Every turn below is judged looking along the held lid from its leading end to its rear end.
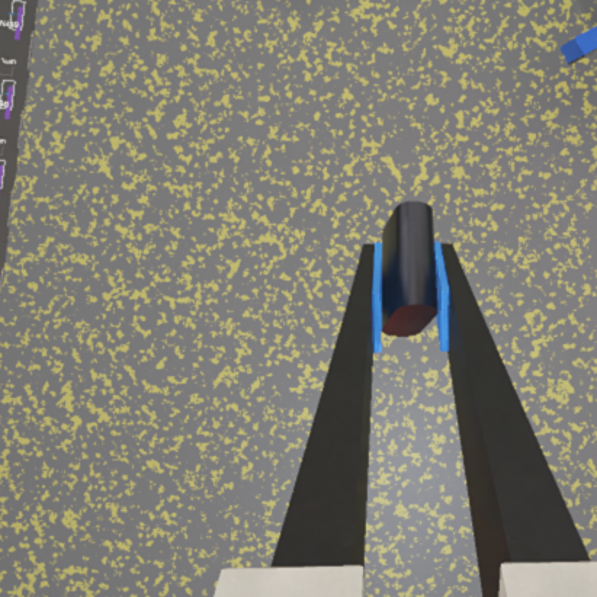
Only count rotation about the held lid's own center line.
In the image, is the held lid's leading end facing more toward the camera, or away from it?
Away
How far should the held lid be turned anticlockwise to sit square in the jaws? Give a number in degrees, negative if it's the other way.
-17
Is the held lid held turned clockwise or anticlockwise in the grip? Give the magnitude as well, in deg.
Anticlockwise, 17°
